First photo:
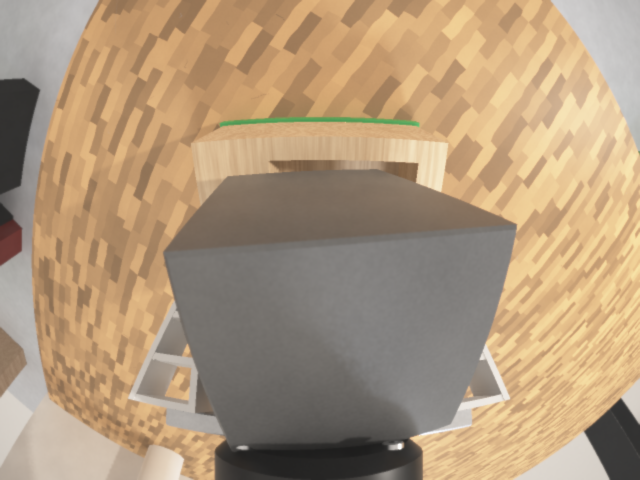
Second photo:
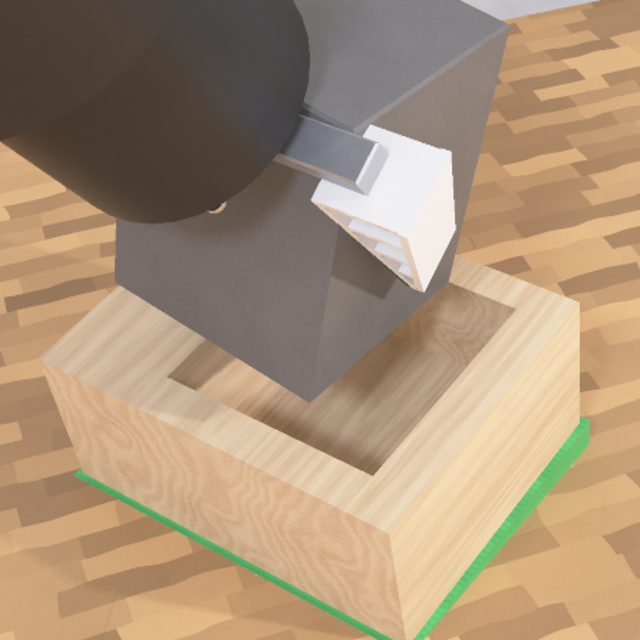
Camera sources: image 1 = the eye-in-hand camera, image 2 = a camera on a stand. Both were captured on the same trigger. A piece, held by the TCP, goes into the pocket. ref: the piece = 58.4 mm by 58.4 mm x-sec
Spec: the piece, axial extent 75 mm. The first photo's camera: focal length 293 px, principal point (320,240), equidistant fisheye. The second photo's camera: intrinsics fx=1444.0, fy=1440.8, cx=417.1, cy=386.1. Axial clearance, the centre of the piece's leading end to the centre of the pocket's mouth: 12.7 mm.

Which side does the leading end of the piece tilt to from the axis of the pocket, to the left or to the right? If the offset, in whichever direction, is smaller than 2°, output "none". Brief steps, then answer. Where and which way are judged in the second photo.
Leading end at (286,284)
50 mm back along its center line: (309,115)
If it were straight, that would be at (252,118)
The difference has a component of 56.2 px to the right
At about 4.54 px/mm, that's 56.2 / 4.54 = 12.4 mm
Its back end leans asin(12.4 / 50) = 14° that way, so its leading end points to the left
So: left
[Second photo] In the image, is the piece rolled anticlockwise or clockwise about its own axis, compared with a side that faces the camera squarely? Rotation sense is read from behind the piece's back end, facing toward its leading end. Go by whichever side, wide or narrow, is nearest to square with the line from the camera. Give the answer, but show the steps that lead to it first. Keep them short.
Across its leading end, its midline runs from (196,230) to (380,339)
Square to the camera, that would run from (169,267) to (400,300)
So it's rolled about 33° clockwise
So: clockwise
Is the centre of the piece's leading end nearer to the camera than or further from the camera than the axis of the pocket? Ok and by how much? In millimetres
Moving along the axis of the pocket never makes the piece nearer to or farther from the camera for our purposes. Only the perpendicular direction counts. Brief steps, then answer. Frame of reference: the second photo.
The second photo: leading end at (286,284), pocket at (343,342)
The first photo: leading end at (306,242), pocket at (342,228)
Let g be the gap along the axis, d the offset away from the second photo's camera, and s the offset to the right in the second photo
s ≈ -11.1 mm
In the second photo it looks 16.5 mm out along the axis: 0.71 g + 0.71 d + 0.02 s = 16.5
In the first photo it looks 3.8 mm out along the axis: 0.48 g - 0.72 d - 0.5 s = 3.8
Solving: g = 12.7 mm, d = 10.9 mm
So: 10.9 mm further
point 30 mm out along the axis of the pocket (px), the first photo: (347,267)
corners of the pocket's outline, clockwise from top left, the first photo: (268,160), (418,162), (399,281), (278,282)
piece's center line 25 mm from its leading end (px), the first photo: (316,269)
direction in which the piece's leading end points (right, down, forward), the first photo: [-0.18, -0.34, 0.92]
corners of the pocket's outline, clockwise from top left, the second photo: (166,376), (317,229), (516,309), (372,476)
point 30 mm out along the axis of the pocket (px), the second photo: (327,252)
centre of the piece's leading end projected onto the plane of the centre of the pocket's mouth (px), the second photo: (293,320)
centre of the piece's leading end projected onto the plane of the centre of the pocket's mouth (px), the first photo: (307,227)
